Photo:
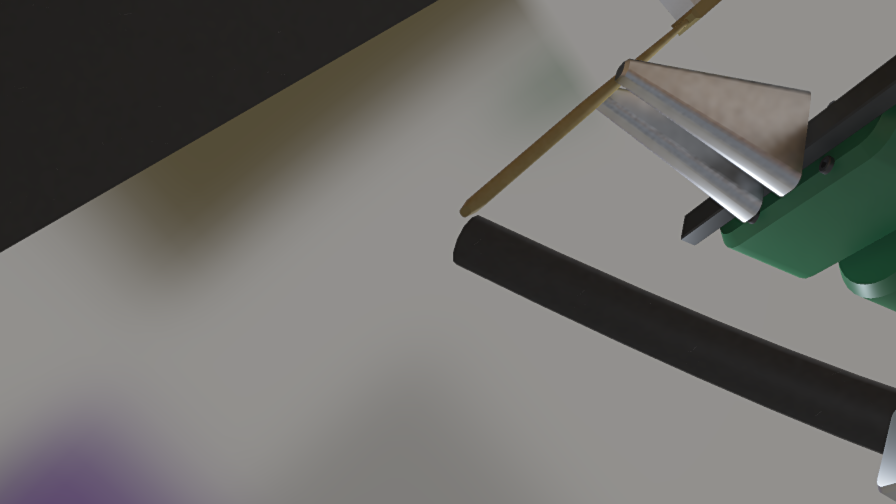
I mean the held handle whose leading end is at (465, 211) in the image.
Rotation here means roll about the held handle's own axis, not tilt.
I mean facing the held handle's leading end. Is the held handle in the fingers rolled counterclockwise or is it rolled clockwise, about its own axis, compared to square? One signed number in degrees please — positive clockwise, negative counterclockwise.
5
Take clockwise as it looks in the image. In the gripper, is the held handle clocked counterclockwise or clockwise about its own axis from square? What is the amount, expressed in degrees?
clockwise, 5 degrees
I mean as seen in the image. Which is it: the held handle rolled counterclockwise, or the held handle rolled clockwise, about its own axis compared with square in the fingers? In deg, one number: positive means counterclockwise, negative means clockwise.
-5
